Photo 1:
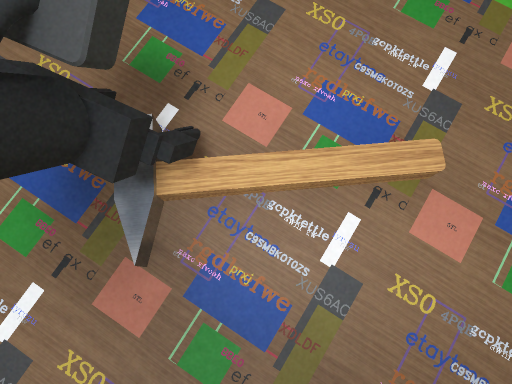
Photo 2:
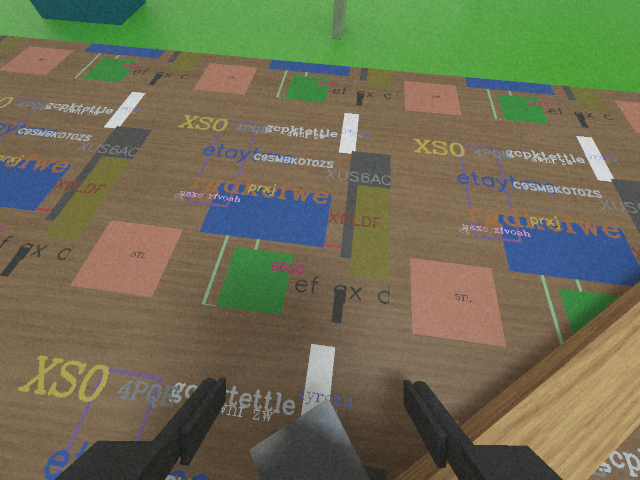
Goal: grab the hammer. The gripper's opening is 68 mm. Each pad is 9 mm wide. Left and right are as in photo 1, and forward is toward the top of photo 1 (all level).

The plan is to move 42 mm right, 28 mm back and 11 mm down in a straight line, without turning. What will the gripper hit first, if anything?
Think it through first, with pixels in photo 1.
Path of the gripper's tip: (152, 114) to (205, 152)
Height above the table: 19 mm to 8 mm
After 18 mm, a finger hits the hammer at (119, 116).
Answer: The hammer
